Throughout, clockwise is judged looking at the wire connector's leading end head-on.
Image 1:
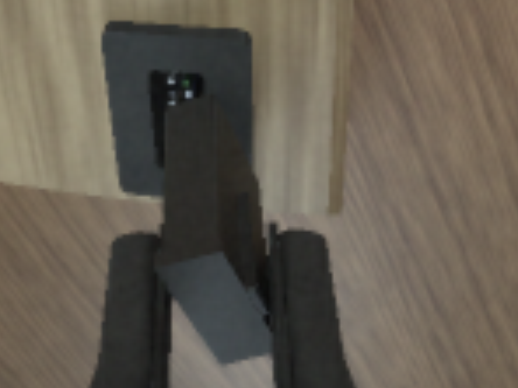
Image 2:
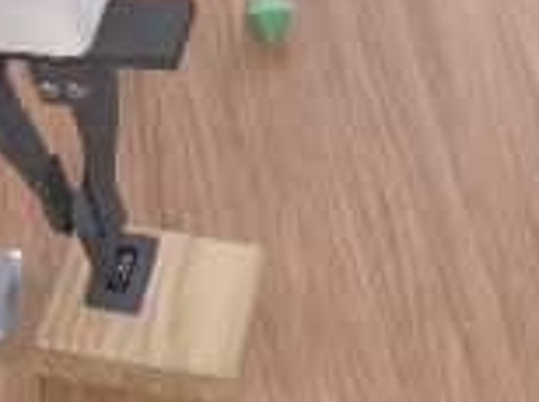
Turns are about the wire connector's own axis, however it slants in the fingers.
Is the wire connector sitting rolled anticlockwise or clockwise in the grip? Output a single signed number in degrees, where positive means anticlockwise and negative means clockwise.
-20
